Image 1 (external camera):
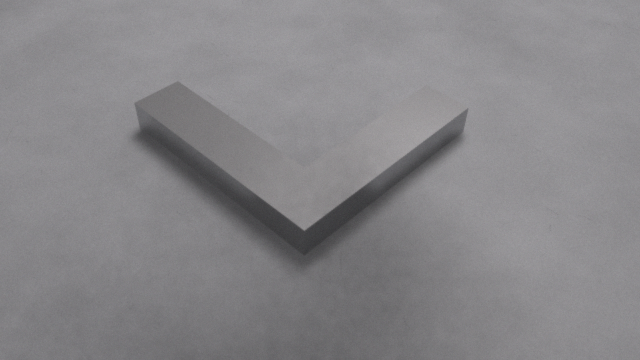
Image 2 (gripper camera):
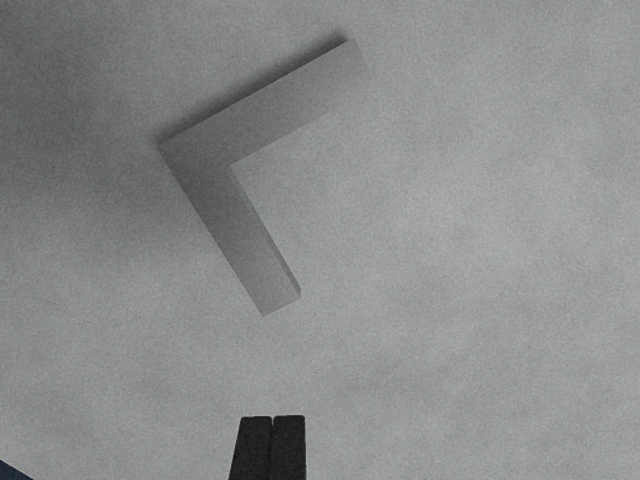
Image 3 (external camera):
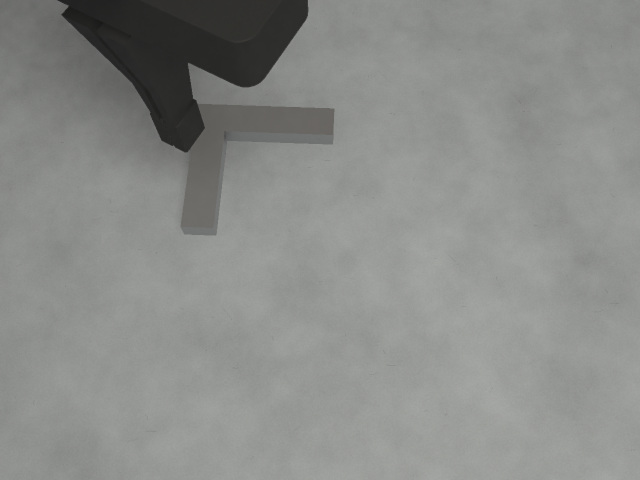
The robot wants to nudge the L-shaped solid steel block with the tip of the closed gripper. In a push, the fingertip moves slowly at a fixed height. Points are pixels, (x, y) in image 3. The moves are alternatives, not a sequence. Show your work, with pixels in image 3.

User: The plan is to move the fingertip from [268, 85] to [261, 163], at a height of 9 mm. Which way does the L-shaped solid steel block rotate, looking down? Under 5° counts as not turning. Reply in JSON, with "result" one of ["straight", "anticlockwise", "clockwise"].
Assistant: Center of mass: [239, 148]
Looking along the push, its line passes 17 mm left of the center of mass.
Pushing on the left turns it clockwise.
Answer: {"result": "clockwise"}

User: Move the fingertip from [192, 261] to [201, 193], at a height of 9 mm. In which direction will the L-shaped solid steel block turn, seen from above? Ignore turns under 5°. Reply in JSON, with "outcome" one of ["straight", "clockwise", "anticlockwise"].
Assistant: Center of mass: [239, 148]
Looking along the push, its line passes 23 mm left of the center of mass.
Pushing on the left turns it clockwise.
Answer: {"outcome": "clockwise"}

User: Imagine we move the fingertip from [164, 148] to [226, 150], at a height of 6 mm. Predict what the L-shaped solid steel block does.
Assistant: Center of mass: [239, 148]
Looking along the push, its line passes 2 mm right of the center of mass.
That leaves almost no lever to turn it.
Answer: It slides along with almost no turn.

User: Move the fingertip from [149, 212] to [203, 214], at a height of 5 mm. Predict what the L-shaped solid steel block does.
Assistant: Center of mass: [239, 148]
Looking along the push, its line passes 52 mm right of the center of mass.
Pushing on the right turns it counterclockwise.
Answer: It slides, and turns counterclockwise by about 15° (seen from above).

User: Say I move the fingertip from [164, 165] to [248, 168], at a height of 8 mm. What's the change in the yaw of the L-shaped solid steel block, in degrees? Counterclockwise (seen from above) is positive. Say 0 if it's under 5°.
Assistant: Center of mass: [239, 148]
Looking along the push, its line passes 17 mm right of the center of mass.
Pushing on the right turns it counterclockwise.
Answer: 23

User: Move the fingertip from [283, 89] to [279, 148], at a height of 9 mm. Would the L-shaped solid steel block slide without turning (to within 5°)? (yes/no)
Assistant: Center of mass: [239, 148]
Looking along the push, its line passes 28 mm left of the center of mass.
Pushing on the left turns it clockwise.
Answer: no
